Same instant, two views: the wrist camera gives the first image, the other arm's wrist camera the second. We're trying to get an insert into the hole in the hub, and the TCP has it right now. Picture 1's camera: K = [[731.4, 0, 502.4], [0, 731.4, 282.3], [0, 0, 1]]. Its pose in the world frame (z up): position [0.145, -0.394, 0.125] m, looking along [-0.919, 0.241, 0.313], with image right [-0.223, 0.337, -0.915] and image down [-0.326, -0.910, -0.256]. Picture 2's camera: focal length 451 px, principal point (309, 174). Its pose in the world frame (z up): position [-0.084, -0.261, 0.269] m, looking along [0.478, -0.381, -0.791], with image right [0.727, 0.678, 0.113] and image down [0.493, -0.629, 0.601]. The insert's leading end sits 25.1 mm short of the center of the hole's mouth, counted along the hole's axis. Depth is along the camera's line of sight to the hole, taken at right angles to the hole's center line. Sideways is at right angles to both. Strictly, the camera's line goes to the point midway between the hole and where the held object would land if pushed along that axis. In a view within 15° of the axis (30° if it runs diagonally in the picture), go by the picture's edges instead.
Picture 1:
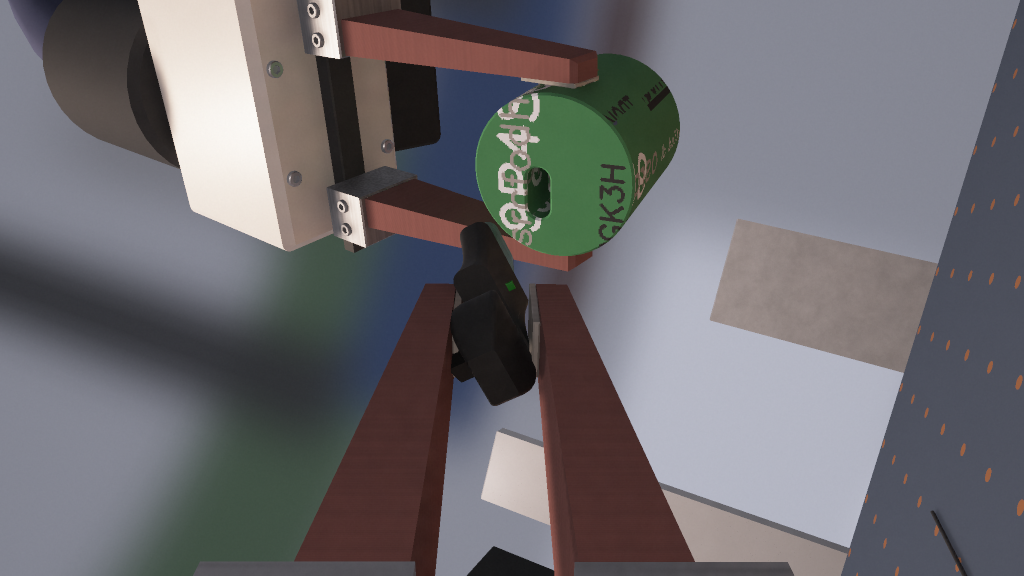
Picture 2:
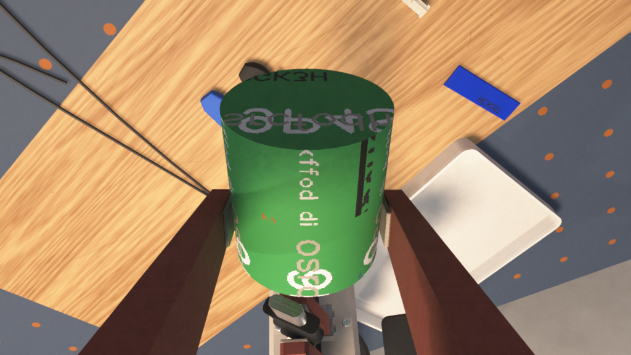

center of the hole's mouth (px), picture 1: (537, 193)
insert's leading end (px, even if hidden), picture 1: (494, 245)
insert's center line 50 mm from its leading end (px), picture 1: (493, 355)
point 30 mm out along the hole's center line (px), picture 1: (484, 243)
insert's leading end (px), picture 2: (285, 305)
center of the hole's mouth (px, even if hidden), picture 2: (292, 250)
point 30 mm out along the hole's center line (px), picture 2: (294, 315)
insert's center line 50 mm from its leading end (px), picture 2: (301, 332)
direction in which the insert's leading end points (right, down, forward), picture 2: [-0.09, -0.48, -0.87]
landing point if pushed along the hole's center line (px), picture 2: (283, 250)
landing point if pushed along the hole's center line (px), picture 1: (538, 204)
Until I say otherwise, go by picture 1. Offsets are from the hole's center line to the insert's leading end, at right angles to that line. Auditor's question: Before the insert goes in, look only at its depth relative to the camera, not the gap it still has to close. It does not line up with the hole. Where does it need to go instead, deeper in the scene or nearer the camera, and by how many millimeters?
Nearer the camera, 2 mm
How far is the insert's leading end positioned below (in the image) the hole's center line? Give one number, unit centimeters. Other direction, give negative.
0.2
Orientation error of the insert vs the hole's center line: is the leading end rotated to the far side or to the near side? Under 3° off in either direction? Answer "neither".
far side
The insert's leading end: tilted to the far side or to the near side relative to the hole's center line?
far side
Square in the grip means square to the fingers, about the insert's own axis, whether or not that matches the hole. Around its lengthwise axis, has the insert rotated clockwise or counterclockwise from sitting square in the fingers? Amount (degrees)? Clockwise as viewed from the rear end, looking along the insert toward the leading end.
counterclockwise, 26.9°
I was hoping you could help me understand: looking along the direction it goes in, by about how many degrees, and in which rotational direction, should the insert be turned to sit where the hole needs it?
25.7° clockwise
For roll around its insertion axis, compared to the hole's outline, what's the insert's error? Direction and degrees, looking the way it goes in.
Counterclockwise 25.7°
